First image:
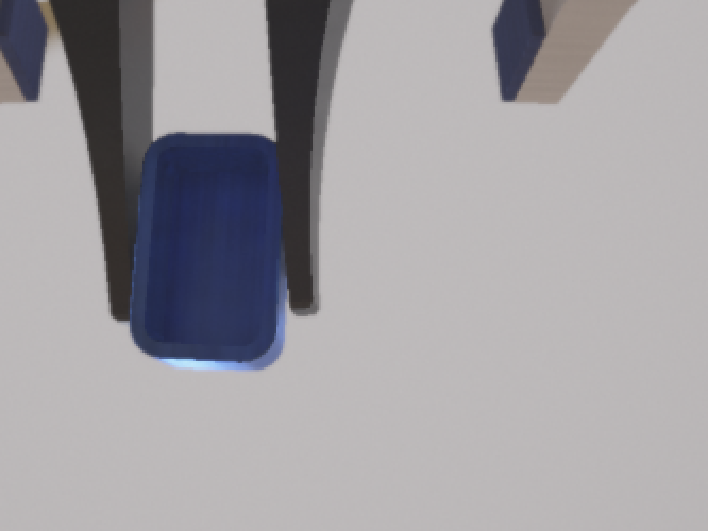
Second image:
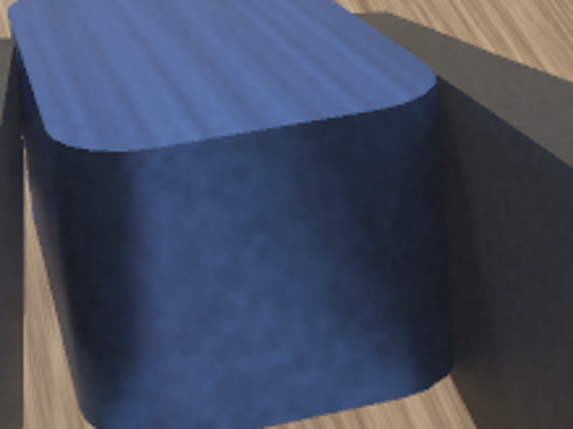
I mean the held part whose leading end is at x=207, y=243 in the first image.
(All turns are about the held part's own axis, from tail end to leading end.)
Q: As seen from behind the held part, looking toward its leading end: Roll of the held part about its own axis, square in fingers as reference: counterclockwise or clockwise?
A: counterclockwise
